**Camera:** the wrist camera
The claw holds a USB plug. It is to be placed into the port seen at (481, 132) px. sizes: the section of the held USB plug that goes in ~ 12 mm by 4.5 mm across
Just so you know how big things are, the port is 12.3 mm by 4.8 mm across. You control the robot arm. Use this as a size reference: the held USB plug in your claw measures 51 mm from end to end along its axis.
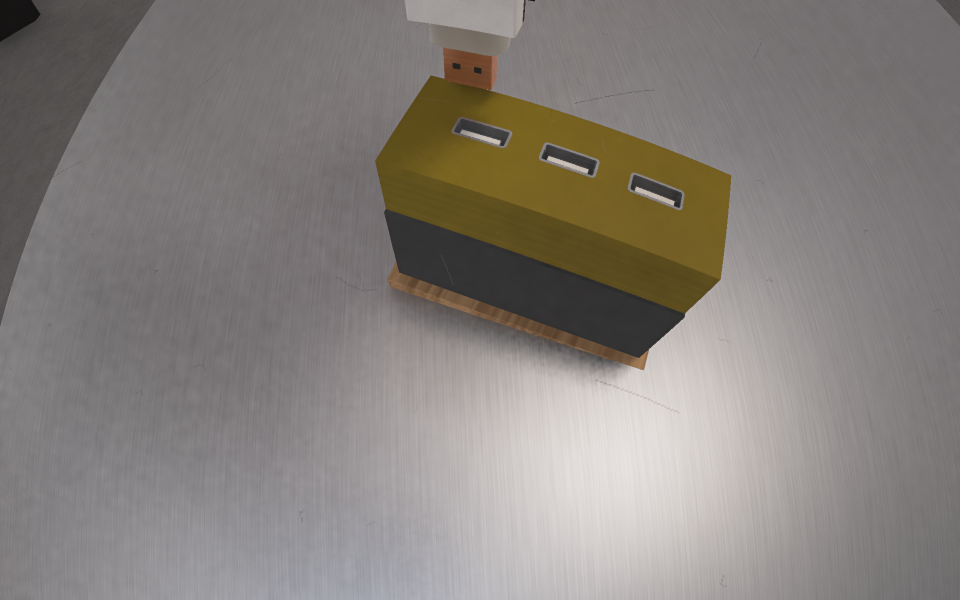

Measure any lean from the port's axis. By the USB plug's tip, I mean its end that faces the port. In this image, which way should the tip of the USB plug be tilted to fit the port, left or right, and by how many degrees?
Left, 2 degrees
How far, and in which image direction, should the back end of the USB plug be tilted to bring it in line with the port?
2° to the right
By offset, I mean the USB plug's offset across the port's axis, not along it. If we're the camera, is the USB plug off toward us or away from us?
away from us
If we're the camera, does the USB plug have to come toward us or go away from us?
toward us
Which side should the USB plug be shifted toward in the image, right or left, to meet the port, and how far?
Right, 3.2 mm
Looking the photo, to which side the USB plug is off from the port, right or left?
Left
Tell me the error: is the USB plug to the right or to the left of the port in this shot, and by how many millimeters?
To the left, 3.2 millimeters
